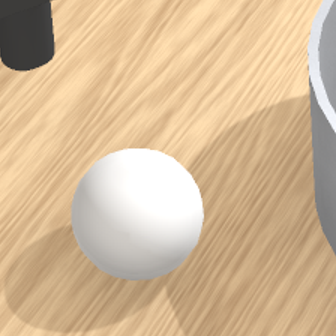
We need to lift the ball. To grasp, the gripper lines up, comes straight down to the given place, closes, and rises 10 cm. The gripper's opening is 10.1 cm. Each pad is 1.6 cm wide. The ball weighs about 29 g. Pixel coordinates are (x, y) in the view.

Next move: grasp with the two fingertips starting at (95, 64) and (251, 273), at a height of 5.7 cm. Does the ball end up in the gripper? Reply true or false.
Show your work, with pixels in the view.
Way in: clear.
Between the pads: nothing. They close 1.1 cm short of it.
Answer: false
